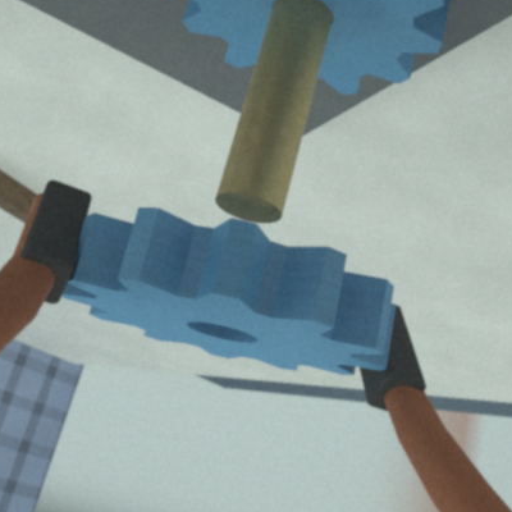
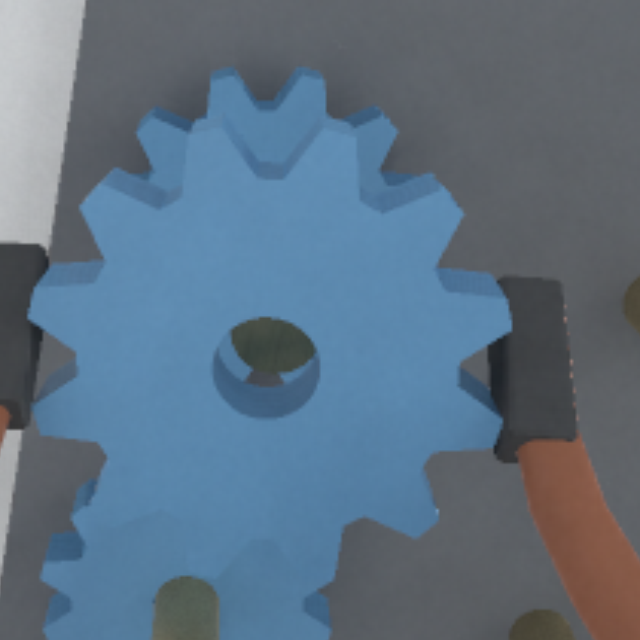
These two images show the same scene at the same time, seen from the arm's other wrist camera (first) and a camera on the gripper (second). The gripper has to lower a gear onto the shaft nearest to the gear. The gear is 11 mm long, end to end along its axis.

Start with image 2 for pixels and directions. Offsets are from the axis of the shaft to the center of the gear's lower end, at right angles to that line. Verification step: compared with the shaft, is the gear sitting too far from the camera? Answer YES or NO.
NO

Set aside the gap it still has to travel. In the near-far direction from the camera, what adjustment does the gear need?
Move it farther from the camera.

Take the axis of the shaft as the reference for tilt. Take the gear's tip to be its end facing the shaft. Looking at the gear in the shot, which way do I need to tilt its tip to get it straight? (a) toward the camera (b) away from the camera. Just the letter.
a

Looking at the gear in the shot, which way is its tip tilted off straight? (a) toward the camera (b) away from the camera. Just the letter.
b

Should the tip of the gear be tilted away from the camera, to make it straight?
No

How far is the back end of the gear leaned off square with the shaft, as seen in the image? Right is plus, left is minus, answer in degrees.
-2°

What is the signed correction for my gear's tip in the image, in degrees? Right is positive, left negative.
-2°

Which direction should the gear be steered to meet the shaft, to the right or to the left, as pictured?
It should be steered to the right.

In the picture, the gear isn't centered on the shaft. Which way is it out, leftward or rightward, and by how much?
Leftward, 1.2 mm
